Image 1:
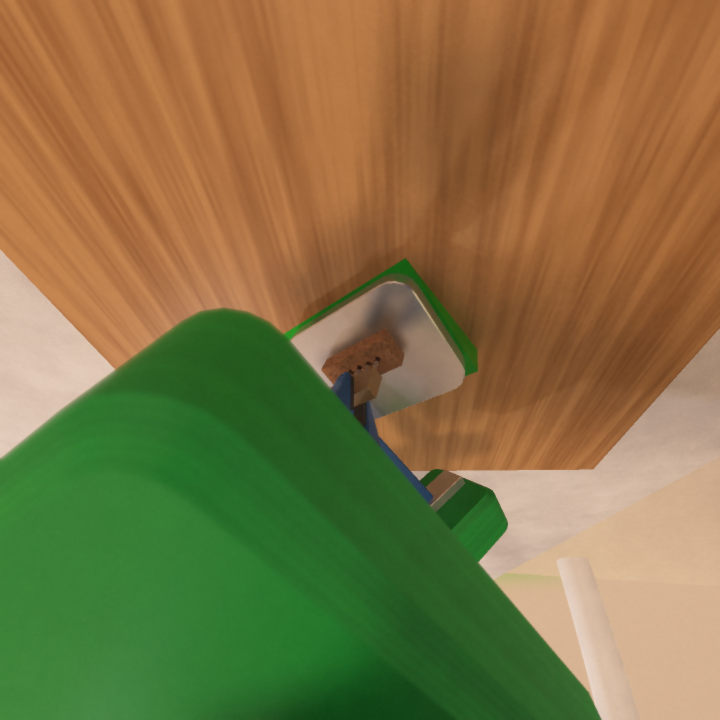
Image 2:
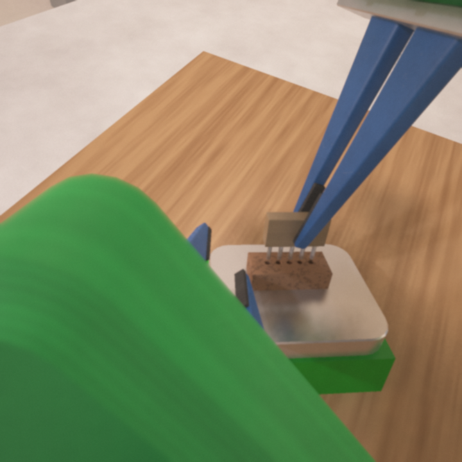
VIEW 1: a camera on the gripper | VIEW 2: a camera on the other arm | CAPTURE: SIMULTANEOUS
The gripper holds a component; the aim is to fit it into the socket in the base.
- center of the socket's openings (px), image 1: [359, 368]
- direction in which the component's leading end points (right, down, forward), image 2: [-0.05, 0.81, 0.58]
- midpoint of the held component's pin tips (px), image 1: [358, 371]
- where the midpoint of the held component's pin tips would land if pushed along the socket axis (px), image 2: [289, 262]
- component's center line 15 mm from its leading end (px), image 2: [295, 231]
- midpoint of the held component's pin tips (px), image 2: [289, 258]
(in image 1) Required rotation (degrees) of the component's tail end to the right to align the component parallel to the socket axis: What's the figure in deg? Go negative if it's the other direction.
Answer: 0
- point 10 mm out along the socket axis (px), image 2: [292, 244]
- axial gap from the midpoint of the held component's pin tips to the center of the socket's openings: 0.23 cm
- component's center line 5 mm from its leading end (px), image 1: [356, 377]
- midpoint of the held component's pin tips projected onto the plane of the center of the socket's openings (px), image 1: [359, 368]
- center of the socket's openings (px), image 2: [289, 262]
